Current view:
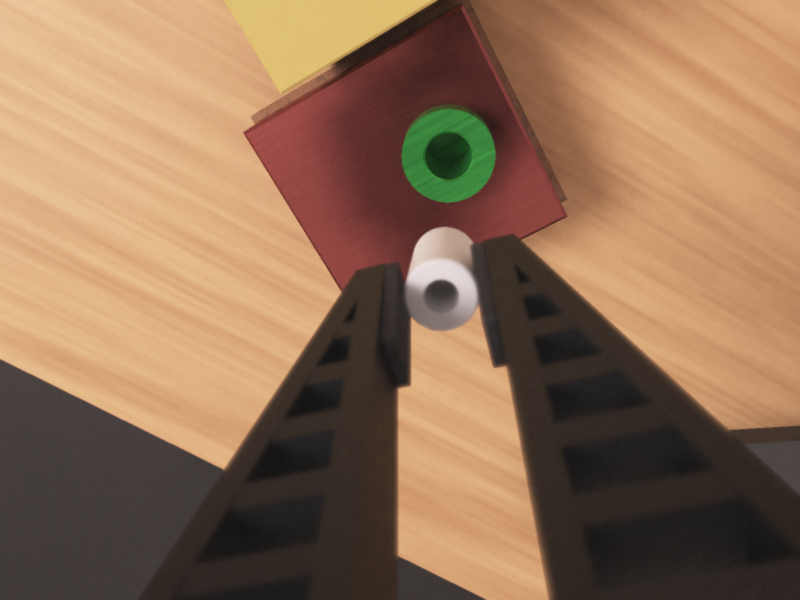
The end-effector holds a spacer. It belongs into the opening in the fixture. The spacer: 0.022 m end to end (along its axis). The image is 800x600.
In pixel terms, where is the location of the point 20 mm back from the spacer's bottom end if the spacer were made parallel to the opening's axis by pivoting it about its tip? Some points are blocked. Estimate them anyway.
[444, 301]

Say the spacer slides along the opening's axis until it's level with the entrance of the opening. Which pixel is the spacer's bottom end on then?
[445, 175]

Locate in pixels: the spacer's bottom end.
[445, 258]

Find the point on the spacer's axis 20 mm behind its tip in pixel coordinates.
[441, 292]

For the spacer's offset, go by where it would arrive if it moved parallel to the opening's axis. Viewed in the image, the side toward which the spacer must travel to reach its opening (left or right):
Right

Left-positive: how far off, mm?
0.6 mm

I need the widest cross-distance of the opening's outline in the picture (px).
47 px

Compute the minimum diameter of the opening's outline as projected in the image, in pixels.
46 px

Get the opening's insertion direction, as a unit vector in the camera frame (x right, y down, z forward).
[0.05, -0.37, 0.93]

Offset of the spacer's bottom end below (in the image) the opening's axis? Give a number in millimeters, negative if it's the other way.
4.6

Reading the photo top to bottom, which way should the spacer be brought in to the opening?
Toward the top

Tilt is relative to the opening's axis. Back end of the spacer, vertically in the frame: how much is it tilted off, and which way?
4°, up

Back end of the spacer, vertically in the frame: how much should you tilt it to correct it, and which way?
4°, down

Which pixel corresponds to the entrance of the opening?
[448, 156]

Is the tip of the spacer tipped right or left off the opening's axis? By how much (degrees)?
Right, 1°

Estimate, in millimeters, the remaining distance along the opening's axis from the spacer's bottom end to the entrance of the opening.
Unclear from nearly end-on: probably 51 to 71 mm. A look from the side would settle it.

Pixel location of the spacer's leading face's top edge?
[445, 227]

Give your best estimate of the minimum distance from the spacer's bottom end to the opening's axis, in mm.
4.6 mm
